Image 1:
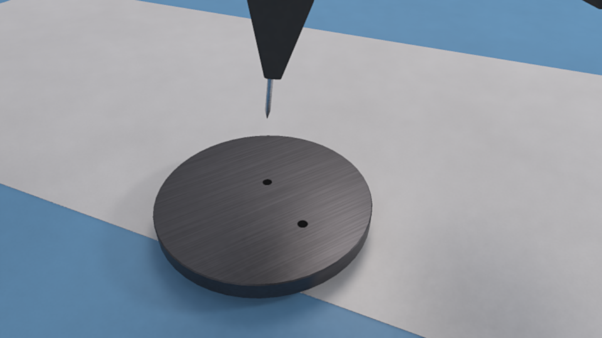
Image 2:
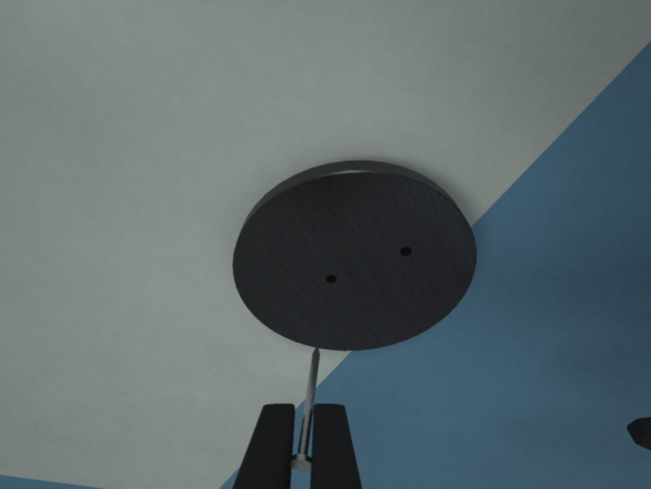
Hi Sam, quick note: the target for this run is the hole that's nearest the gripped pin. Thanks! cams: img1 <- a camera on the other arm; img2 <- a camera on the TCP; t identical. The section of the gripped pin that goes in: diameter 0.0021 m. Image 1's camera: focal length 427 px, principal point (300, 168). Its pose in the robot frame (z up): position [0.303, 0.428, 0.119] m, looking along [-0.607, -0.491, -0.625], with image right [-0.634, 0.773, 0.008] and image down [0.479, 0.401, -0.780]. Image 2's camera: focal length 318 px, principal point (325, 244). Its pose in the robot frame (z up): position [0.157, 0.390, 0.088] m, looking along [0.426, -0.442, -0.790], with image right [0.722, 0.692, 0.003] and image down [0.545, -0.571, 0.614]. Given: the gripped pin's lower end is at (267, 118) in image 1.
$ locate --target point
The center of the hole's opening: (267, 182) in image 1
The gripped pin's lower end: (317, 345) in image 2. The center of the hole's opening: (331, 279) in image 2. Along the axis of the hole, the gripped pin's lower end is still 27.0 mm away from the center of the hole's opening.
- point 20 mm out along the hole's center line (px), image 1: (265, 140)
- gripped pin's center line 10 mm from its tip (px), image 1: (269, 93)
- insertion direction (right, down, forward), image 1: [-0.01, 0.78, 0.63]
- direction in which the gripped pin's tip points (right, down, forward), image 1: [-0.12, 0.83, 0.54]
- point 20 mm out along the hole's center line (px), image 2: (332, 327)
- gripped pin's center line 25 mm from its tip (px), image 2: (304, 440)
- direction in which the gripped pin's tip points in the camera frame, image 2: [0.09, -0.52, 0.85]
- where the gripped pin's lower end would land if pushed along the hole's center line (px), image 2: (318, 276)
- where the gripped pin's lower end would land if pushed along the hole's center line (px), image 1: (269, 175)

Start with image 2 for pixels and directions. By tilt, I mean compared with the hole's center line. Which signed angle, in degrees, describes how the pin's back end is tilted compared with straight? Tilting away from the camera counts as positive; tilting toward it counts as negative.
-7°

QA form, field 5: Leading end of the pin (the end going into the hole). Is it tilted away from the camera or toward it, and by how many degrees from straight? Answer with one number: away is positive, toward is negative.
7°

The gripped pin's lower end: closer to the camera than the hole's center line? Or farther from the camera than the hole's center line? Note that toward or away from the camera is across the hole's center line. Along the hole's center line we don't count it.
closer

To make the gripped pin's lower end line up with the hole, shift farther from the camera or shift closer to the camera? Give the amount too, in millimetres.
farther, 1 mm

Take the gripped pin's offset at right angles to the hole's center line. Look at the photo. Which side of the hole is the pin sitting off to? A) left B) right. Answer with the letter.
A

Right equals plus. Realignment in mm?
4 mm

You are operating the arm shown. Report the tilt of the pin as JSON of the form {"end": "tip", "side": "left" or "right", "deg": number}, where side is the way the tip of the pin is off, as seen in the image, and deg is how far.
{"end": "tip", "side": "right", "deg": 5}
